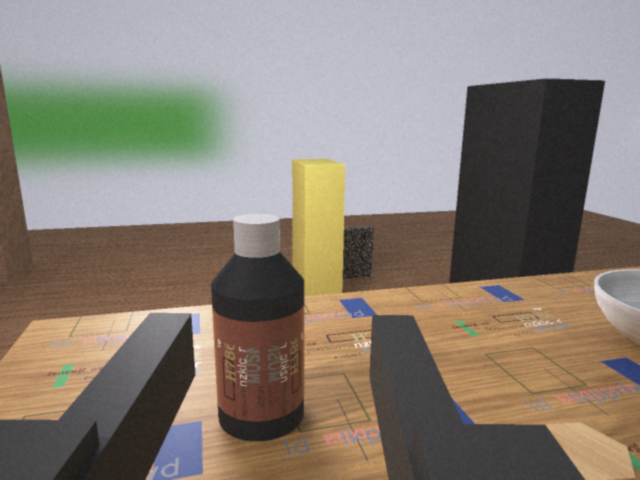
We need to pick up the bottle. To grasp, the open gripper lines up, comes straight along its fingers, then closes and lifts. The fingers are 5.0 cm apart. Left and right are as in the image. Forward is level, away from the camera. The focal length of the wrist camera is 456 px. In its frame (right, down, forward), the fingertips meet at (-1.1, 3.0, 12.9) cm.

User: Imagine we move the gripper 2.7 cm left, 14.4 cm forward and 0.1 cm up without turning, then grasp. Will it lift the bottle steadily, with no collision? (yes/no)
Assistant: no

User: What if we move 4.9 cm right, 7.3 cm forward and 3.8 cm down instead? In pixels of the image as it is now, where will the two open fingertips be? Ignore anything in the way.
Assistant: (347, 343) and (456, 344)
